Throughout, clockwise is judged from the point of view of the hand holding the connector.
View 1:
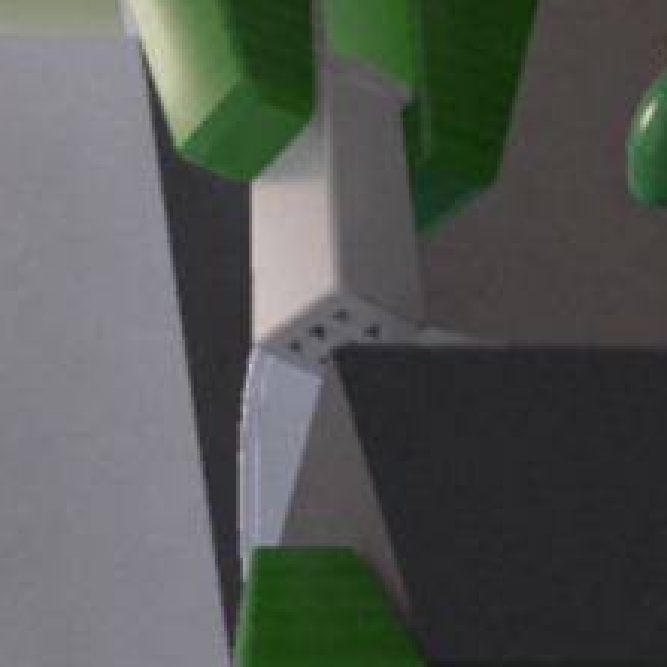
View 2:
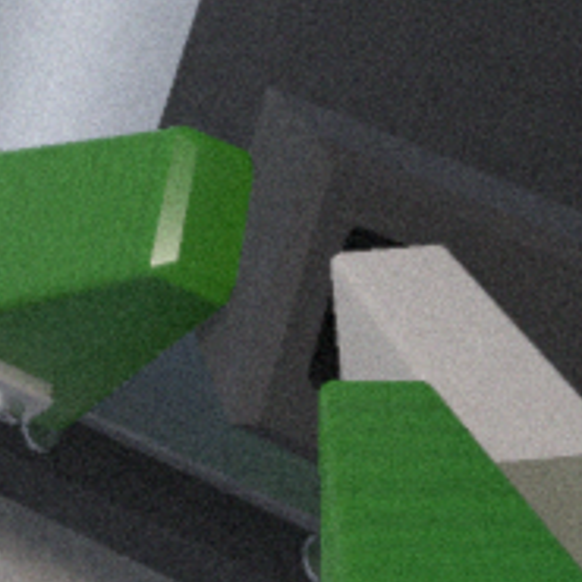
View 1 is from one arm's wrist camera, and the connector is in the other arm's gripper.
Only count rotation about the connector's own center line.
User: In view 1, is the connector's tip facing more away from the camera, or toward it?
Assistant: Toward
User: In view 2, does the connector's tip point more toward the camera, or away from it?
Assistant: Away
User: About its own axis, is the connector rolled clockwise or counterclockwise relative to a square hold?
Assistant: Counterclockwise
